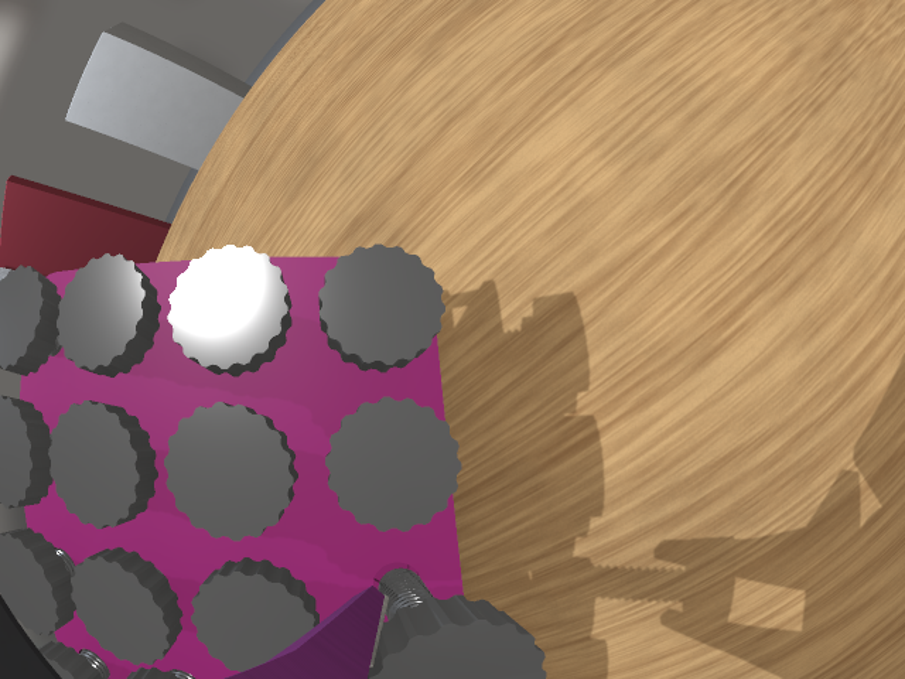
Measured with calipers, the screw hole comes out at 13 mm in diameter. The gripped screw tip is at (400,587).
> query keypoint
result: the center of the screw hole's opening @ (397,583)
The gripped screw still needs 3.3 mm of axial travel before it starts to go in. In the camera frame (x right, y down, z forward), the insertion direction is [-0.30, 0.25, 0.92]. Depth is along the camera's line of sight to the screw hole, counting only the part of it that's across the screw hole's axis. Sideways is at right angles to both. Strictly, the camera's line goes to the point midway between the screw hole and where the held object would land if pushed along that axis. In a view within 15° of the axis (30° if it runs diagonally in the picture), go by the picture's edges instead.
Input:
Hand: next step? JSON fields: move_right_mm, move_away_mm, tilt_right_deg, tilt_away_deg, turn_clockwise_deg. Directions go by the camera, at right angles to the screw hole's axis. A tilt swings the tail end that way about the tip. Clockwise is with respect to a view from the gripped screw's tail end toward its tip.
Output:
{"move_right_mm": -0.3, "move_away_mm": 0.2, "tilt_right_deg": 0, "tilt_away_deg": 0, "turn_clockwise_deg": 0}
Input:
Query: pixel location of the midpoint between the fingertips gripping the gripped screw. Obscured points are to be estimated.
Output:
(433,644)
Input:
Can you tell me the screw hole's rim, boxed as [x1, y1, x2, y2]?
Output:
[373, 562, 420, 604]
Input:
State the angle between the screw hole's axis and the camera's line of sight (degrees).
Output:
24°
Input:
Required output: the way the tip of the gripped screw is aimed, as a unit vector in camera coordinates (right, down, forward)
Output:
[-0.30, 0.25, 0.92]
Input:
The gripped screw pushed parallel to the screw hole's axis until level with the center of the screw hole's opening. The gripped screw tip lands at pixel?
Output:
(397,582)
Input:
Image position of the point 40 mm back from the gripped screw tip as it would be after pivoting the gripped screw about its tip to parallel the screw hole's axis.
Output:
(444,667)
